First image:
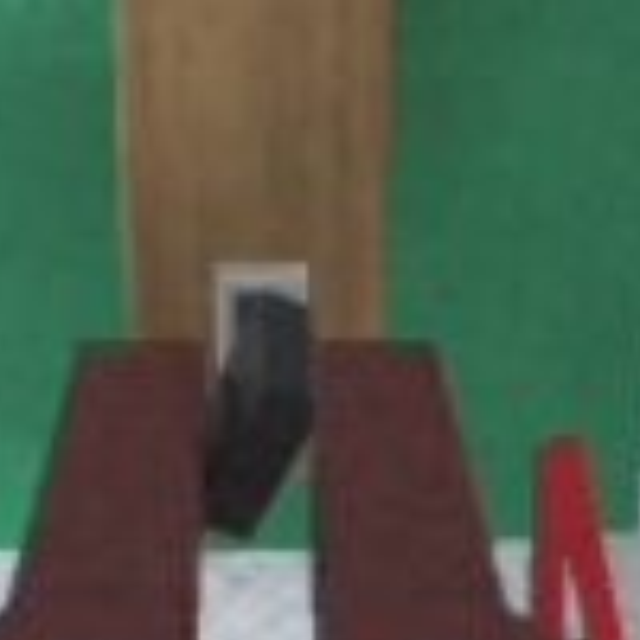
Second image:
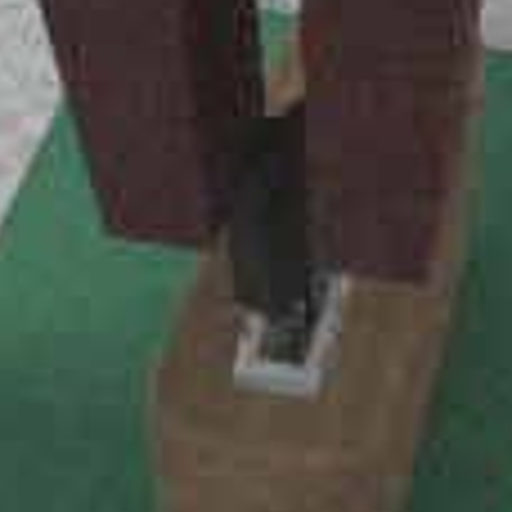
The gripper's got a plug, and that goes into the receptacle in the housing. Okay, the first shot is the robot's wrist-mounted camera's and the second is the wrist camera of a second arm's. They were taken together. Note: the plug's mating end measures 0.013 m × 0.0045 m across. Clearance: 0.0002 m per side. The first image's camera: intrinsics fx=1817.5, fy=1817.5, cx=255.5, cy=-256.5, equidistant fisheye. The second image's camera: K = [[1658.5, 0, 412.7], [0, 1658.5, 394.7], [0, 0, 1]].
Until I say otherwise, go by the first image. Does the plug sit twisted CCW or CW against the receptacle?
It sits twisted 23° CW.
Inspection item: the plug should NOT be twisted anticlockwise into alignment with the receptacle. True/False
False
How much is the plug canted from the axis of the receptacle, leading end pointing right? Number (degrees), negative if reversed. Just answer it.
2
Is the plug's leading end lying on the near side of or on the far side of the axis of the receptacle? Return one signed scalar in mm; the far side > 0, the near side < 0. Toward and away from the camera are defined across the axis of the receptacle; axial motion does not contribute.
-2.2
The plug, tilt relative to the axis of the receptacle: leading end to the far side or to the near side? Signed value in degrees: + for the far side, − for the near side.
-2
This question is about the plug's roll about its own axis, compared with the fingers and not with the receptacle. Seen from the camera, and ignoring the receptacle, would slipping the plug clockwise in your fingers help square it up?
No
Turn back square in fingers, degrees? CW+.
-23°
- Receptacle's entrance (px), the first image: (261, 356)
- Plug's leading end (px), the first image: (256, 352)
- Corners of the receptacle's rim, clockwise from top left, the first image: (233, 292), (289, 291), (288, 417), (234, 418)
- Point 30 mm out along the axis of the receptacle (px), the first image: (275, 561)
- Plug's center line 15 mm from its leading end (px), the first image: (256, 454)
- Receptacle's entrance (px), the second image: (296, 309)
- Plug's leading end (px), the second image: (296, 270)
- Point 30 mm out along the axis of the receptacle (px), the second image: (294, 66)
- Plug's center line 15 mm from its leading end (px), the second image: (288, 158)
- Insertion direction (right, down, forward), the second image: [-0.05, 0.61, 0.79]
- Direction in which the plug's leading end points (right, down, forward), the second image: [-0.01, 0.59, 0.80]
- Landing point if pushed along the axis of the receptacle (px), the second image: (296, 291)
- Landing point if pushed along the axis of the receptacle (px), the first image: (254, 335)
